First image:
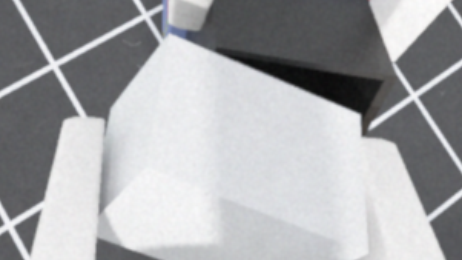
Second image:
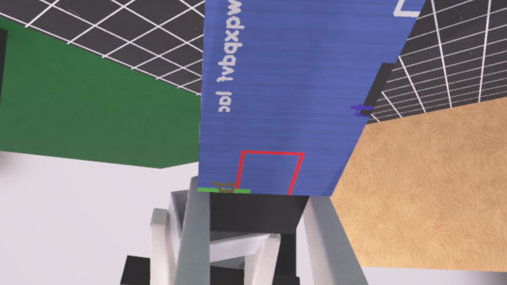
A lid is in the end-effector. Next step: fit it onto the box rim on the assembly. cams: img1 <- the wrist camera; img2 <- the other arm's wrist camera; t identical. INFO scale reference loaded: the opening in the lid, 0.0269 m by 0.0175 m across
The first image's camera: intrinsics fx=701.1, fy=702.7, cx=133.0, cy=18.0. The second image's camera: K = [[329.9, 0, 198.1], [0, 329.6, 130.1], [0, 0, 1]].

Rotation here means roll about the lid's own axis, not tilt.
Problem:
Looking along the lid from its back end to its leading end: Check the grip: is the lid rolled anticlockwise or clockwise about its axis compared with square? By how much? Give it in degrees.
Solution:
19° clockwise

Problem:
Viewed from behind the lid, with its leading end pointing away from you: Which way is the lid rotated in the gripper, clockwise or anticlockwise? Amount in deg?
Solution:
19° clockwise

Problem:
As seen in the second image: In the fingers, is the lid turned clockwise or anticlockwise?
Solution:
Anticlockwise
